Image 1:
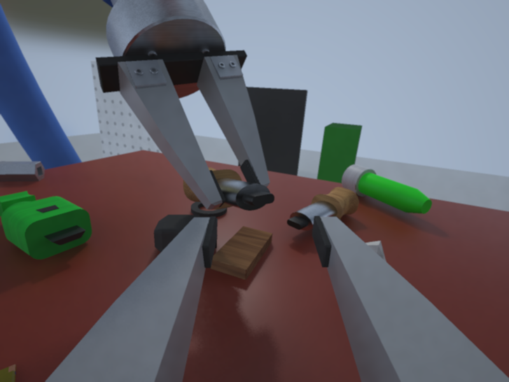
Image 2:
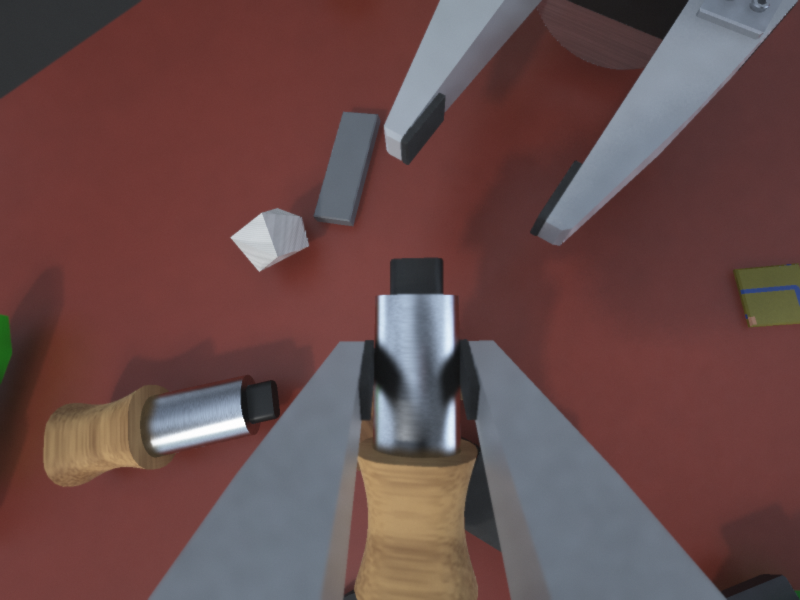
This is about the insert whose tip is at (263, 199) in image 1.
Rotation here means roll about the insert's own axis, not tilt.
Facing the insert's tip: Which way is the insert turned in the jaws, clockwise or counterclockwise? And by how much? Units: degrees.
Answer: clockwise, 10 degrees

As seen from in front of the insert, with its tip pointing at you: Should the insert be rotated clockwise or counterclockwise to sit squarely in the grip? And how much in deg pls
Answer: counterclockwise, 10 degrees

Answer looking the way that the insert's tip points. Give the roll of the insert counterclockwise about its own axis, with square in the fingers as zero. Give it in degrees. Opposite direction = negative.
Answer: +10

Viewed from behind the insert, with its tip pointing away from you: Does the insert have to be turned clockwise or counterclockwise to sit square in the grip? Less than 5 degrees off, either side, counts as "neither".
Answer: clockwise
